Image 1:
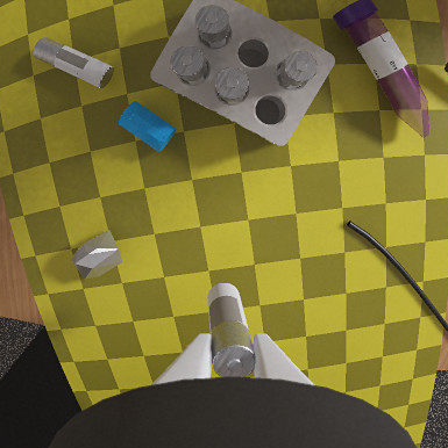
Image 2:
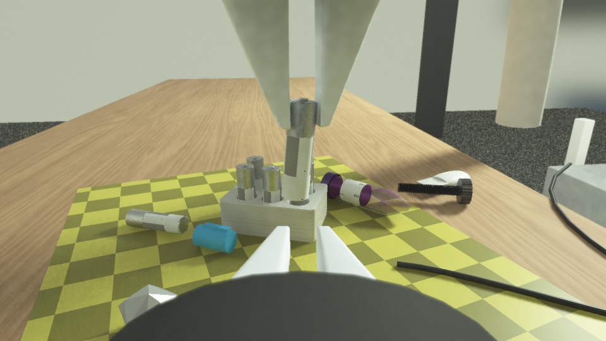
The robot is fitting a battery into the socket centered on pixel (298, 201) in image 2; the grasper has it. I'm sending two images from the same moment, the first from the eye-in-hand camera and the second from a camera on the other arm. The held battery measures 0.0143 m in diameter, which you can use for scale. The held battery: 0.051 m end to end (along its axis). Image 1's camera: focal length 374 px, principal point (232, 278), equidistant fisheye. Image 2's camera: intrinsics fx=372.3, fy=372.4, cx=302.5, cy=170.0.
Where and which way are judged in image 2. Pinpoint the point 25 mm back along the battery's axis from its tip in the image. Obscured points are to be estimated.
(298, 150)
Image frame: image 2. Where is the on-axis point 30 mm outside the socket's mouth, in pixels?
(298, 164)
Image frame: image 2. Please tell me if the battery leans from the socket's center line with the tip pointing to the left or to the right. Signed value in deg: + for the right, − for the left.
-5
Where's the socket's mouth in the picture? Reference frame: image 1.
(270, 110)
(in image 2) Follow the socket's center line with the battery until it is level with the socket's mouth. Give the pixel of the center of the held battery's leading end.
(295, 262)
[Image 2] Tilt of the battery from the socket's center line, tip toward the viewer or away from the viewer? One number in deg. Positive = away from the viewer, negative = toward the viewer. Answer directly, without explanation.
-1
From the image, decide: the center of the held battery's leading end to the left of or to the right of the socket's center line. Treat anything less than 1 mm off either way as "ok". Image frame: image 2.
Left
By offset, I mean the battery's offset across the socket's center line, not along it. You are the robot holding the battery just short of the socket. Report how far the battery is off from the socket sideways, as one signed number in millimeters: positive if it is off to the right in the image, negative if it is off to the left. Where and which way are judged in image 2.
-2.4 mm
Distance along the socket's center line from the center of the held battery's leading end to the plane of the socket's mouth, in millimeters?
40.1 mm
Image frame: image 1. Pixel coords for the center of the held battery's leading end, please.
(223, 297)
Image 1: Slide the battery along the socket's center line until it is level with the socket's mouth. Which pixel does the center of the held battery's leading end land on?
(225, 265)
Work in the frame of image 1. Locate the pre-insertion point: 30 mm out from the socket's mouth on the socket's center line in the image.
(277, 106)
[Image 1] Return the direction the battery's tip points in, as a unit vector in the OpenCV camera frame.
[-0.09, -0.39, 0.91]
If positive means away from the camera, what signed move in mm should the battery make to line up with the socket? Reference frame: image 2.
+85.1 mm
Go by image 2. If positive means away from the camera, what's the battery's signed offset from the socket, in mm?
-85.1 mm
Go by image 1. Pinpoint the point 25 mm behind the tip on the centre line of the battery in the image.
(228, 325)
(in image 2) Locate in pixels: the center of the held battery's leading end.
(294, 196)
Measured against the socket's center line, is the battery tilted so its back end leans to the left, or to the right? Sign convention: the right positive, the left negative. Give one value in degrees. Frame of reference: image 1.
5
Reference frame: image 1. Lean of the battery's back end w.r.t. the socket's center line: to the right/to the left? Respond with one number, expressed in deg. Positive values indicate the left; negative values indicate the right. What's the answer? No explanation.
-5
